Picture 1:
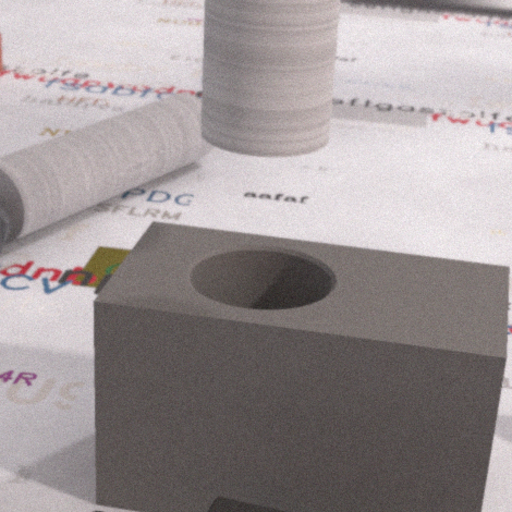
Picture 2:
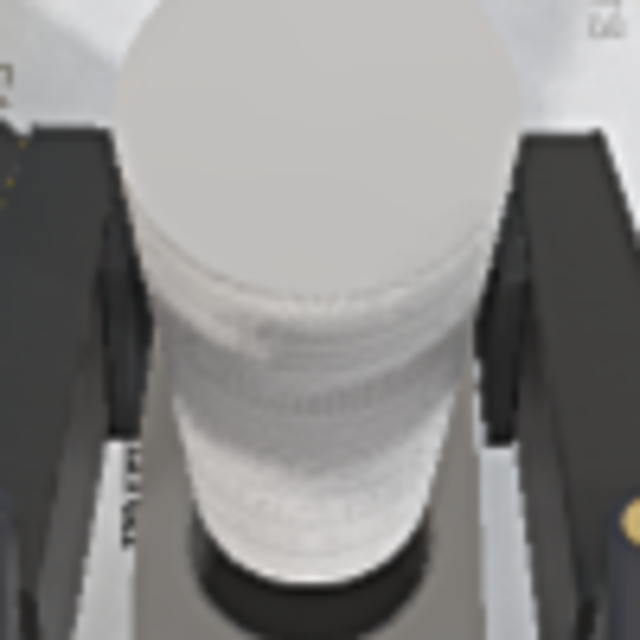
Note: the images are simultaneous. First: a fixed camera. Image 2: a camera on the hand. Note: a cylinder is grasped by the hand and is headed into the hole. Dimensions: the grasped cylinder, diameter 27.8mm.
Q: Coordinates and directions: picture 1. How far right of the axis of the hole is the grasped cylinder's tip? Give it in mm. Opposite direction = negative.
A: -0.9

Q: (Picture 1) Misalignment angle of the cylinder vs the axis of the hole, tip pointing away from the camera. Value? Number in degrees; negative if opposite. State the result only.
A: 0.1

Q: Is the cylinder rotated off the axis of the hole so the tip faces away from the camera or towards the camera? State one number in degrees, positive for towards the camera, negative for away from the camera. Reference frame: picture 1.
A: -0.1
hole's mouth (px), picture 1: [261, 275]
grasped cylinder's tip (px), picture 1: [265, 135]
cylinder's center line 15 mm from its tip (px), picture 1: [268, 67]
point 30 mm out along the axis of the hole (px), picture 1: [268, 150]
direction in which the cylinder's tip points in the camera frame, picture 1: [-0.06, 0.89, 0.46]
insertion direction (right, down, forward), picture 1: [-0.06, 0.89, 0.46]
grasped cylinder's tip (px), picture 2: [311, 477]
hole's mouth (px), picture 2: [309, 536]
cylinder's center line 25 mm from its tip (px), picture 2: [312, 426]
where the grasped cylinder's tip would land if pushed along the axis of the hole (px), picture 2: [310, 530]
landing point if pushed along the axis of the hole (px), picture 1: [257, 275]

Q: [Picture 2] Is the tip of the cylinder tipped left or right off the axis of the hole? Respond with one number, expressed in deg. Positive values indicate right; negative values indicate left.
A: 0.1
